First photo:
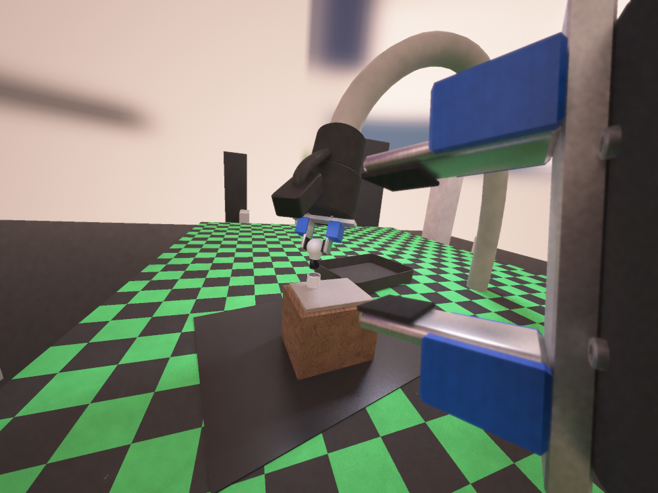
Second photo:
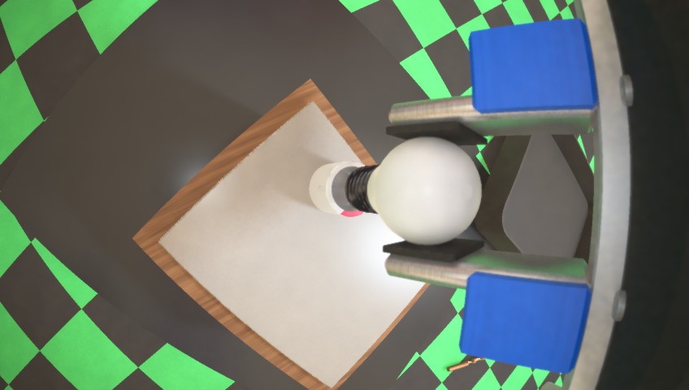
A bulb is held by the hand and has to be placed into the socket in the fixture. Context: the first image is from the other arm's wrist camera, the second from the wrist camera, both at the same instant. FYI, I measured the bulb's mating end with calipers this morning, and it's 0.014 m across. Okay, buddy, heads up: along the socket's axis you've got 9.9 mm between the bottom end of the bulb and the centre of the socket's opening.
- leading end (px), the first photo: (314, 268)
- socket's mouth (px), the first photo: (313, 274)
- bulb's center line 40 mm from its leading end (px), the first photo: (316, 239)
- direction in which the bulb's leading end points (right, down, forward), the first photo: [-0.08, 0.97, 0.24]
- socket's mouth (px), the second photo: (352, 188)
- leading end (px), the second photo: (364, 188)
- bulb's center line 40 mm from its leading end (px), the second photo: (461, 192)
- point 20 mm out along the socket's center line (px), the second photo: (385, 190)
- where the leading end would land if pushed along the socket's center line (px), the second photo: (350, 188)
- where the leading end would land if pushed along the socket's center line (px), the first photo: (313, 274)

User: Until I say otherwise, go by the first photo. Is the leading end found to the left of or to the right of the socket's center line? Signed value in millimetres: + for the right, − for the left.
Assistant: -0.4
